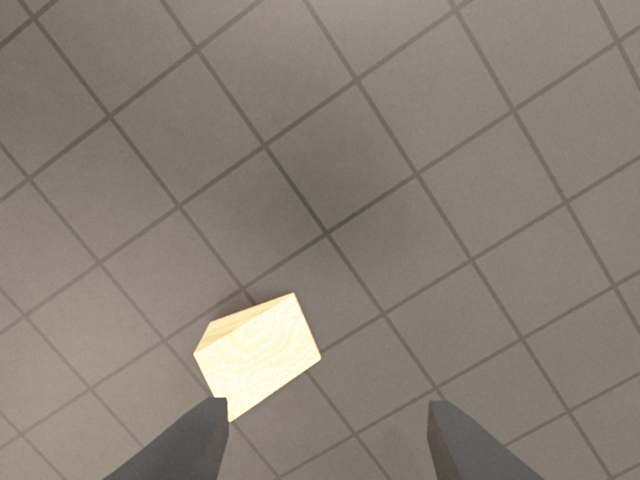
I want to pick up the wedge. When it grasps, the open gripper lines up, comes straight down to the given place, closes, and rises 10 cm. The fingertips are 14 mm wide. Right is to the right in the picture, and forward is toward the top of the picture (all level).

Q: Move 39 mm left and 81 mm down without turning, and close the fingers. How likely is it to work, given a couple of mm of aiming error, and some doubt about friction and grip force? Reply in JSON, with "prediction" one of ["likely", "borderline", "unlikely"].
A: {"prediction": "unlikely"}
